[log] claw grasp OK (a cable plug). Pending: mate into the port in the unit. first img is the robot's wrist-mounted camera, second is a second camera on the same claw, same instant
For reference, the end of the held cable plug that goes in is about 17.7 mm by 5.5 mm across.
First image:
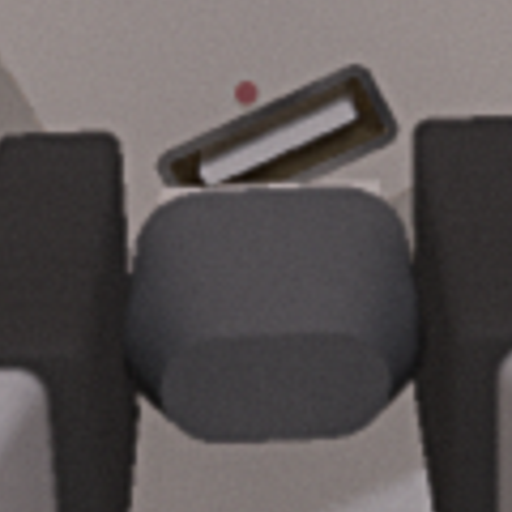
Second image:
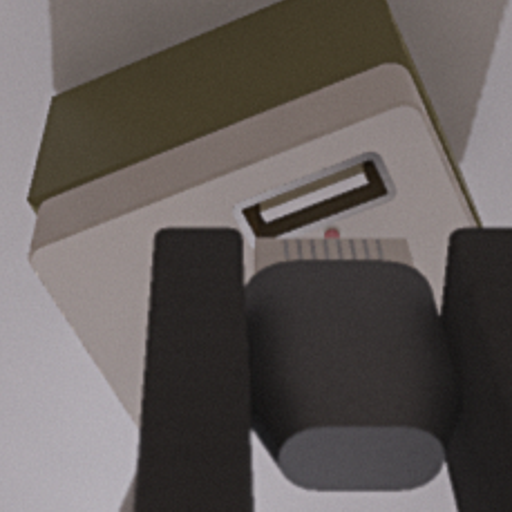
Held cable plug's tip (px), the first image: (271,214)
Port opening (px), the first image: (277,148)
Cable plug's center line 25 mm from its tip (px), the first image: (275,362)
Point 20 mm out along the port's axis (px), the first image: (277,250)
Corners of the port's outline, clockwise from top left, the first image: (167,163), (357,74), (387,132), (199,220)
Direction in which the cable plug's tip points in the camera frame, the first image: [-0.07, -0.36, 0.93]
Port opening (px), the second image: (314,201)
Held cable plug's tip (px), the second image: (329,256)
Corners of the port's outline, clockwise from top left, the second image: (240,209), (372,158), (389,193), (258,243)
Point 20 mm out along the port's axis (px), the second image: (333,310)
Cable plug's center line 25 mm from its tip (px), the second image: (356,427)
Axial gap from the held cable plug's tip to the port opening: 11.8 mm
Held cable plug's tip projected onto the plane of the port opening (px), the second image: (319,196)
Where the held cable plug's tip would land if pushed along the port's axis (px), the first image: (271,157)
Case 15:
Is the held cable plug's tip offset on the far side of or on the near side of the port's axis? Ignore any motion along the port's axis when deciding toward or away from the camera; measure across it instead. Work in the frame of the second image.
Near side
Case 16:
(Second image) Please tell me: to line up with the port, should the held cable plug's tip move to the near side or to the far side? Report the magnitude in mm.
Far side, 0.7 mm
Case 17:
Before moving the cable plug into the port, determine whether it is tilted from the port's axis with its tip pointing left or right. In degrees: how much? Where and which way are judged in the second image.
Right, 1°
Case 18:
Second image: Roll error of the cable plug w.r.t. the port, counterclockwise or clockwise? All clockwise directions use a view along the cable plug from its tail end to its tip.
Clockwise
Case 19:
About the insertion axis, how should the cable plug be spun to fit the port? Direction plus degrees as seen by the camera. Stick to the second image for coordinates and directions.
CCW 25°
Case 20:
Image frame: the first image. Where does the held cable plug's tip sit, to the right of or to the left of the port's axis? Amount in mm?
Left, 0.5 mm
